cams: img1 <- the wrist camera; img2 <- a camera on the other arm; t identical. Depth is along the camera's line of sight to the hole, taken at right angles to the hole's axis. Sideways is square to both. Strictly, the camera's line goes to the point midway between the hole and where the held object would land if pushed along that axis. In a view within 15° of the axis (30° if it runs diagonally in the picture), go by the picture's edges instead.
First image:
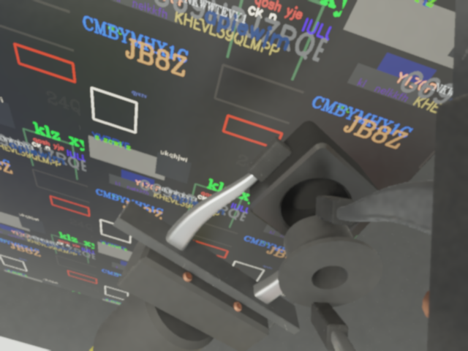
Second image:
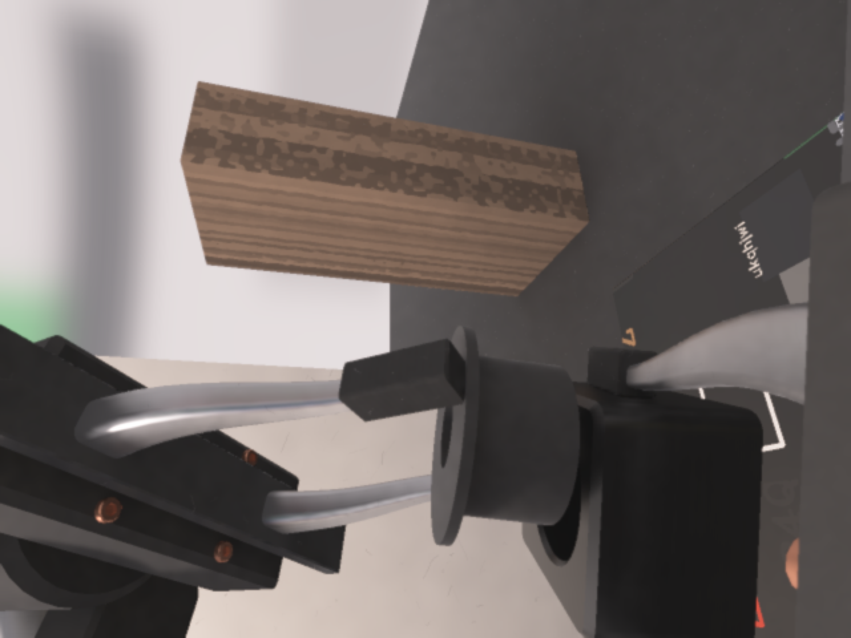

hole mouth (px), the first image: (315, 209)
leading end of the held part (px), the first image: (316, 240)
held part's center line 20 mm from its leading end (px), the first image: (329, 277)
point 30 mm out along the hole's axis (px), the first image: (332, 260)
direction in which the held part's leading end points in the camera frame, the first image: [0.00, -0.53, 0.85]
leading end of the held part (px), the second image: (549, 442)
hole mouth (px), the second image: (552, 482)
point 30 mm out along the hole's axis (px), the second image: (411, 476)
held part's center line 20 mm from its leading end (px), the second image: (447, 430)
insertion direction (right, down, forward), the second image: [1.00, 0.06, 0.06]
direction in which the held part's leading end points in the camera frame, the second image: [0.99, 0.13, 0.06]
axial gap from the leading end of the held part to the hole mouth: 4.3 mm
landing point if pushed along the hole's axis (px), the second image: (571, 443)
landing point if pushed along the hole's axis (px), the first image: (314, 233)

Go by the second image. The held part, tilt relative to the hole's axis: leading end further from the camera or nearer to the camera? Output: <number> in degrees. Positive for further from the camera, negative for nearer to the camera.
+1

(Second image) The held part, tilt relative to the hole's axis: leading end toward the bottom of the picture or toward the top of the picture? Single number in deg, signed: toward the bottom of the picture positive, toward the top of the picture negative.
+4

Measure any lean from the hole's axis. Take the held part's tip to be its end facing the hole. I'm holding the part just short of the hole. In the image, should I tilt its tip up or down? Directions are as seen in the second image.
Up

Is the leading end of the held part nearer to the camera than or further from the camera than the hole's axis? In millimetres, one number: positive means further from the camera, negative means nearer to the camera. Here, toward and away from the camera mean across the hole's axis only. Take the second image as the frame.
-12.0

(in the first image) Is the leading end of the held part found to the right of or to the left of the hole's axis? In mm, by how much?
left, 3.6 mm

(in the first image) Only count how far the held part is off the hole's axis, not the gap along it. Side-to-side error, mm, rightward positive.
-3.6 mm

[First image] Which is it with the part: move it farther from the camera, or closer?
Move it closer to the camera, 13.8 mm.

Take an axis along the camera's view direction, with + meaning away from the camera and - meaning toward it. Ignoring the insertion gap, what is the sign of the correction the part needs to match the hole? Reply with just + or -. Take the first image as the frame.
-

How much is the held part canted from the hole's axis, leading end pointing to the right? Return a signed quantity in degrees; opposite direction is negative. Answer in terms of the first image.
-2

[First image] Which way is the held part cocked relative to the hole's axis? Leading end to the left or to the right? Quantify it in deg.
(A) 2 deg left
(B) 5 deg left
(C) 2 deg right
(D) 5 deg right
A
